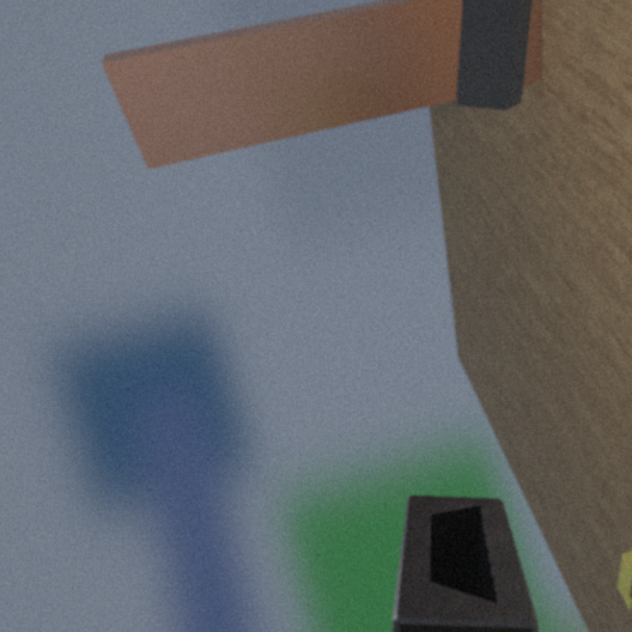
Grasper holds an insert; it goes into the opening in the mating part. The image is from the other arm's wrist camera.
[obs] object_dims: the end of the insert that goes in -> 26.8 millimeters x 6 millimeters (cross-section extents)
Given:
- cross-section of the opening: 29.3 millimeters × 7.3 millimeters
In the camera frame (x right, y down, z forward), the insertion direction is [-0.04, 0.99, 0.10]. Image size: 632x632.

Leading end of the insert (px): [491, 104]
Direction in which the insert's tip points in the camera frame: [-0.07, 0.93, 0.37]

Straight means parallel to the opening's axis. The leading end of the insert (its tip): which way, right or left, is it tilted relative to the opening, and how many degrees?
Left, 2.1°

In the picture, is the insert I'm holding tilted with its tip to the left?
Yes

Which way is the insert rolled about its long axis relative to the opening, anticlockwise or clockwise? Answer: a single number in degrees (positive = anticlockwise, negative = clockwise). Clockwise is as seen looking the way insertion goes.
-9.5

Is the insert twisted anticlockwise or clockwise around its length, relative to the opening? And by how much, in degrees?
Clockwise, 9.5°

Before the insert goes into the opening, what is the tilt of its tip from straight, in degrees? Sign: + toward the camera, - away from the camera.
-15.8°

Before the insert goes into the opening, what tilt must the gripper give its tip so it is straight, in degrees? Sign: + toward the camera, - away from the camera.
+15.8°
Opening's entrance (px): [459, 545]
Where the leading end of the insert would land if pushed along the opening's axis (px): [469, 531]
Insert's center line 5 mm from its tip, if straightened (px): [493, 62]
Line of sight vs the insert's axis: 87.7°
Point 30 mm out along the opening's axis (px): [471, 306]

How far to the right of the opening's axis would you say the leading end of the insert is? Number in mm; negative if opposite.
1

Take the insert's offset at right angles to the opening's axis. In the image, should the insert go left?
Yes
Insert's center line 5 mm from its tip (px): [494, 60]

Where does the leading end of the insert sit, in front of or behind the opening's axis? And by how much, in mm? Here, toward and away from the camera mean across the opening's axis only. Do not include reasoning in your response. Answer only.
Behind, 5 mm

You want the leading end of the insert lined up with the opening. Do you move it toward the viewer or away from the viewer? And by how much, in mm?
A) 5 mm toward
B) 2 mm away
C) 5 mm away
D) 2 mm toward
A
